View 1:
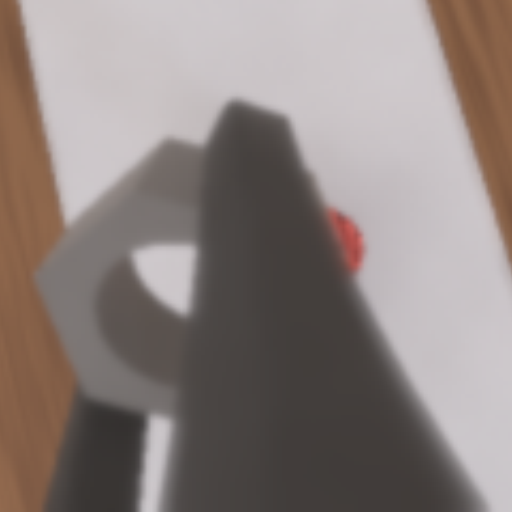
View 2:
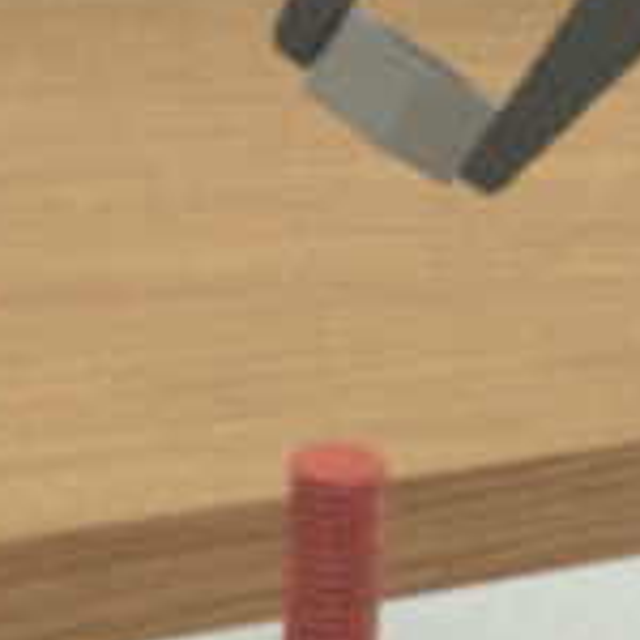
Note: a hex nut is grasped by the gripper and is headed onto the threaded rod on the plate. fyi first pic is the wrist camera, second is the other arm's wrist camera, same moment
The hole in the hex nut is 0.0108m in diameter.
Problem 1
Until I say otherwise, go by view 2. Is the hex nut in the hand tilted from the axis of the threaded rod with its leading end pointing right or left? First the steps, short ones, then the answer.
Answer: Leading end at (374, 132)
10 mm back along its center line: (433, 42)
If it were straight, that would be at (380, 25)
The difference has a component of 54.5 px right
At about 10.86 px/mm, that's 54.5 / 10.86 = 5.0 mm
Its back end leans asin(5.0 / 10) = 30° that way, so its leading end points left
Final answer: Left
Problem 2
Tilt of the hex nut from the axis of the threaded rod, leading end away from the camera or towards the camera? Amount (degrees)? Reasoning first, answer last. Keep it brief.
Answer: If it were straight, the hex nut would be seen about 77° from end-on
It's seen about 83° from end-on
Its back end leans 83 - 77 = 6° away from the camera, so its leading end points towards the camera
Final answer: Towards, 6°
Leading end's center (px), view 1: (215, 255)
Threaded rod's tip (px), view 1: (285, 245)
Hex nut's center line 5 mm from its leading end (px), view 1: (198, 291)
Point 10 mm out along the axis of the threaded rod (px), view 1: (270, 241)
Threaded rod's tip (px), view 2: (339, 460)
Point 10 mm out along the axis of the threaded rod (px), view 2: (344, 363)
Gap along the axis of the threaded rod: 32.7 mm
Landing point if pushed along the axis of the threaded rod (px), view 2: (357, 461)
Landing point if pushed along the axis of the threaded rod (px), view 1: (279, 263)
